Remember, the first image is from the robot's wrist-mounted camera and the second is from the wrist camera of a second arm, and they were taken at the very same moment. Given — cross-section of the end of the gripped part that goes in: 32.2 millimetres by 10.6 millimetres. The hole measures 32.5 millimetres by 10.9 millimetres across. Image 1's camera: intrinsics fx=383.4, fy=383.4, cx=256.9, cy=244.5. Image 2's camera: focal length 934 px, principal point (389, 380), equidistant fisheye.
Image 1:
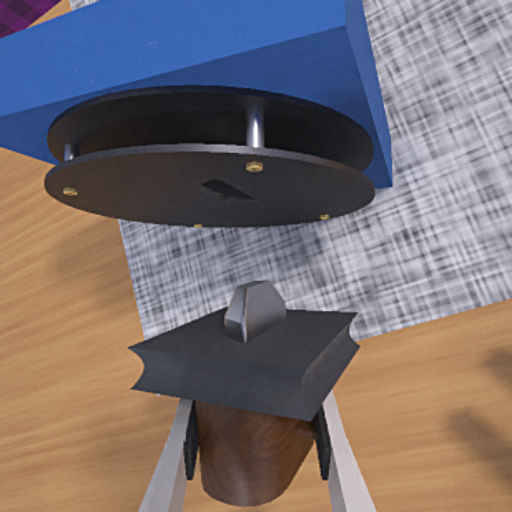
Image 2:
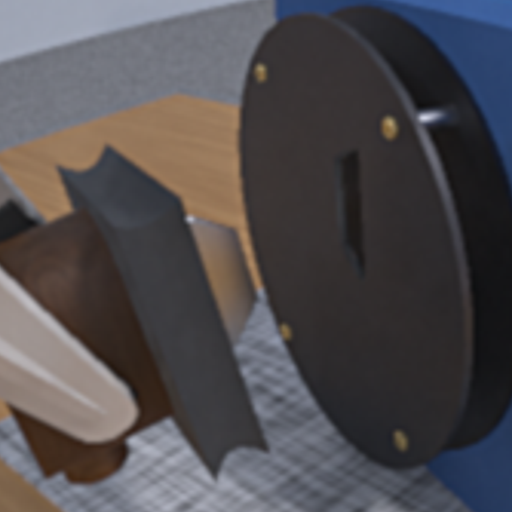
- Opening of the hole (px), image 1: (226, 193)
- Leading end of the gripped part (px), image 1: (251, 283)
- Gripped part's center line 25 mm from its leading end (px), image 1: (256, 357)
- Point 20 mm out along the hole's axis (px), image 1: (225, 250)
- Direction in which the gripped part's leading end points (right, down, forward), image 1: [-0.06, -1.00, -0.05]
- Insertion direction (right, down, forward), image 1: [0.00, -0.99, 0.11]
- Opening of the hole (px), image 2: (349, 209)
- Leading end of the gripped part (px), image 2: (243, 260)
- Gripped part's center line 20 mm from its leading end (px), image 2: (161, 298)
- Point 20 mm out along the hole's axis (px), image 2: (272, 229)
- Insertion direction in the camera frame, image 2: [0.86, -0.30, 0.42]
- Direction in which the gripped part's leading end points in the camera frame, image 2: [0.84, -0.43, 0.32]
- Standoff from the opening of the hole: 31 mm
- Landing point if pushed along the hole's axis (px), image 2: (368, 227)
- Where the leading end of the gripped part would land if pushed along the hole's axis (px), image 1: (251, 192)

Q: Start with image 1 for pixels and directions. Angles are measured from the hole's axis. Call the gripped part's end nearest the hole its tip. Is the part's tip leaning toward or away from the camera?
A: It's leaning toward the camera.

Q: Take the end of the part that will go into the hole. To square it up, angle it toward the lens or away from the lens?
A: Away from the lens

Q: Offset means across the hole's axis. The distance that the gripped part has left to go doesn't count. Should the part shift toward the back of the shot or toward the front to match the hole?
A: Toward the back

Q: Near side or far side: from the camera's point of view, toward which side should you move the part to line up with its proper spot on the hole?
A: Far side

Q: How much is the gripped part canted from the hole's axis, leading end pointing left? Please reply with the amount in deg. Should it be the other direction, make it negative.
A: 4

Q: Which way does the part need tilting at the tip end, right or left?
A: Right

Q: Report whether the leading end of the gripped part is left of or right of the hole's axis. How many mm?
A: 9 mm right

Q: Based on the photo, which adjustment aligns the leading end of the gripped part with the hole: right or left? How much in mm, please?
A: 9 mm left
